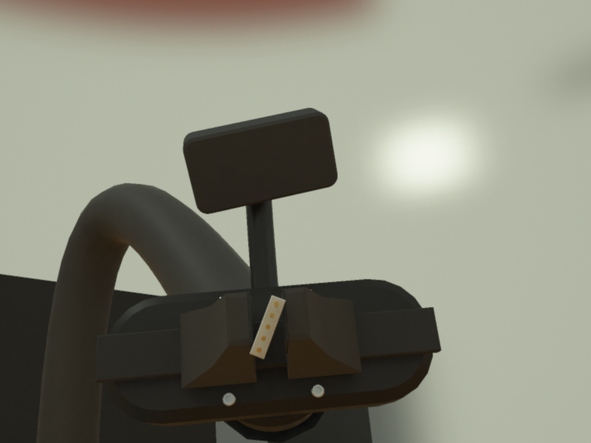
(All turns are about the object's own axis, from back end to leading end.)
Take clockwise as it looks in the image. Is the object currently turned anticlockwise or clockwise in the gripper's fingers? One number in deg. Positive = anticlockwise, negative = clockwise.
-25.3
